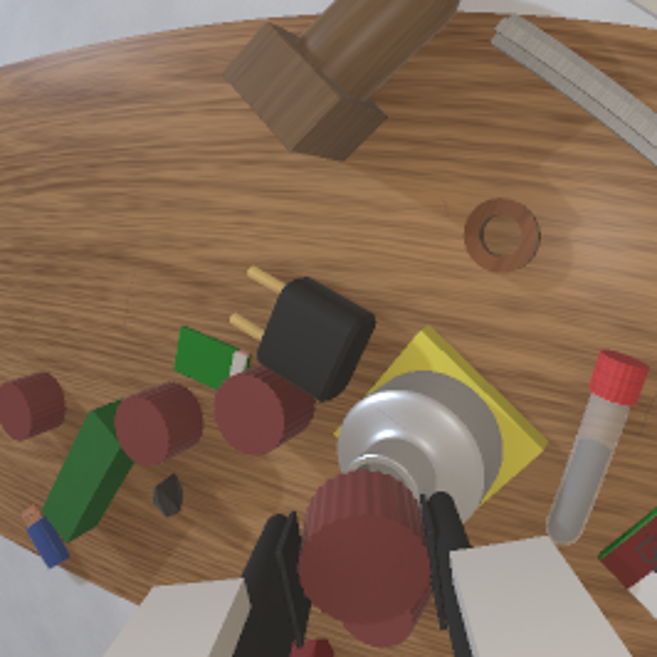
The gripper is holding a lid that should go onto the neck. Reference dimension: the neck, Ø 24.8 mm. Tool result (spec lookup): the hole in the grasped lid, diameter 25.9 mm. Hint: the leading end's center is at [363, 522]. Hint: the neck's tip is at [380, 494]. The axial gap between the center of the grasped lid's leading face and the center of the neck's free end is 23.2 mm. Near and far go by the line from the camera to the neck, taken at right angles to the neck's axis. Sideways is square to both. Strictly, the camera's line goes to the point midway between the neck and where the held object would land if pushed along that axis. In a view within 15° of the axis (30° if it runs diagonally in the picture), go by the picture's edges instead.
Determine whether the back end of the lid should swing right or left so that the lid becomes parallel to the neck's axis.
Left
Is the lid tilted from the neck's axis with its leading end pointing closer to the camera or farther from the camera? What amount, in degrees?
Farther, 21 degrees
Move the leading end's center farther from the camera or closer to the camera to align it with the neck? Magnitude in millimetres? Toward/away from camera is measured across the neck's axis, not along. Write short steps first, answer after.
Leading end at [363, 522], neck at [380, 494]
Gap along the axis ≈ 23.2 mm
Pushed straight on, it lands at [401, 482]
Its miss has a component of 22.9 px closer to the camera
Scale that way ≈ 2.74 px/mm
Offset = 22.9 / 2.74 = 8.4 mm
Answer: Farther, 8.4 mm
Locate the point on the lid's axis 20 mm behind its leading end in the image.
[364, 565]
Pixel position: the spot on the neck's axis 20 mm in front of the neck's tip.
[347, 527]
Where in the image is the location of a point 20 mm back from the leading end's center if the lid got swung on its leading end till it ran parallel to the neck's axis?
[323, 564]
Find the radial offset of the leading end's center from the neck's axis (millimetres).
8.6 mm
